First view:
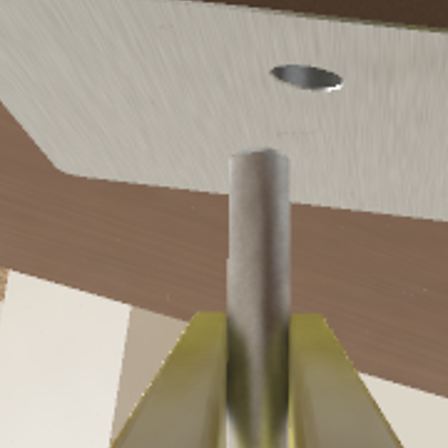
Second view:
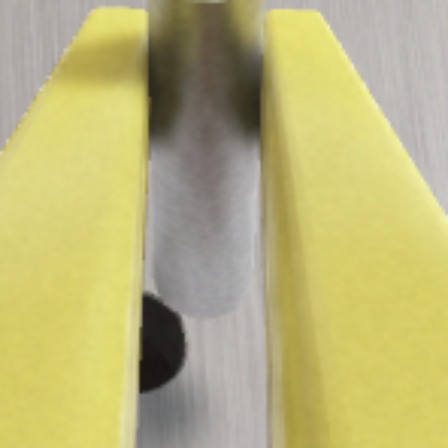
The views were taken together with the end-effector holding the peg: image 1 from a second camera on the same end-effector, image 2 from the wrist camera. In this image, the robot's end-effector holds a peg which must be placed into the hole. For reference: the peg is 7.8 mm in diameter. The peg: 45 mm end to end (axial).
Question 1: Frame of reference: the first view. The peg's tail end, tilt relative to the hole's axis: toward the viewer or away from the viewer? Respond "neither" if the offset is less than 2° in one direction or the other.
neither
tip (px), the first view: x=259, y=154
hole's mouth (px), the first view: x=306, y=78
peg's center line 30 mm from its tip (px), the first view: x=257, y=388
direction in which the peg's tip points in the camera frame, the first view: [0.01, -0.99, 0.15]
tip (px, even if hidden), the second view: x=203, y=279
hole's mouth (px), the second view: x=129, y=340
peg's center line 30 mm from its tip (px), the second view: x=205, y=71
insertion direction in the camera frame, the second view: [-0.15, 0.55, 0.82]
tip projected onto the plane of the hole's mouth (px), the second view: x=185, y=344
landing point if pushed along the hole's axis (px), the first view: x=271, y=73
